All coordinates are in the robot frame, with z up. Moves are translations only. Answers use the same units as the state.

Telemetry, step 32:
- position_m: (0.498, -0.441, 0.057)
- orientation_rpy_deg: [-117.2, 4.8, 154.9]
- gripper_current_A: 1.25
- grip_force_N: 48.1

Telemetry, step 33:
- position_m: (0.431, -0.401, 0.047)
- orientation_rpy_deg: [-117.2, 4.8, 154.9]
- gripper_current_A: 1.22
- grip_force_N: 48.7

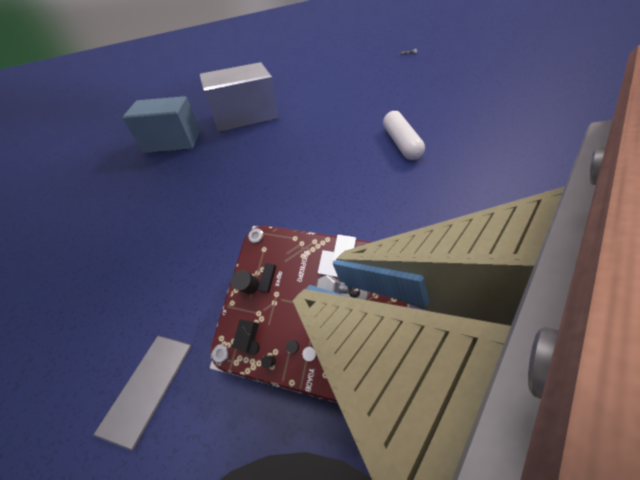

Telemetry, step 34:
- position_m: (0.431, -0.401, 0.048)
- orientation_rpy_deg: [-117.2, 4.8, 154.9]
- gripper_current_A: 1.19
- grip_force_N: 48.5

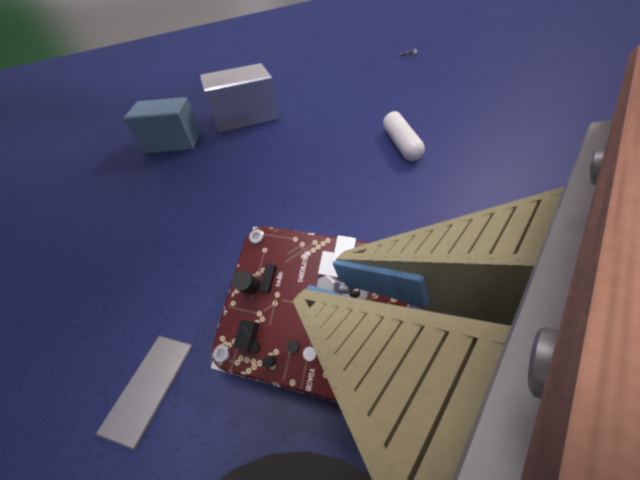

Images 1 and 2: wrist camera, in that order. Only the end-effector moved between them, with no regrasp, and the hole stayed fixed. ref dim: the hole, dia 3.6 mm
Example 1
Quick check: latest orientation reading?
[-117.2, 4.8, 154.9]
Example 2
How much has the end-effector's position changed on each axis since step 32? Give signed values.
(-0.067, 0.040, -0.009)
